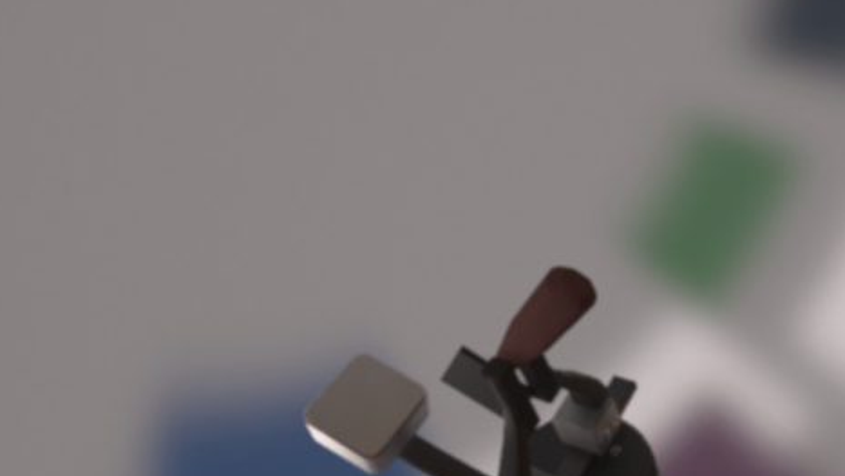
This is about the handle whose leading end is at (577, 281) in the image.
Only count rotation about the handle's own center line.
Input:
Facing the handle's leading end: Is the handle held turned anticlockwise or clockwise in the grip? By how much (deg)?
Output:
anticlockwise, 4.4°
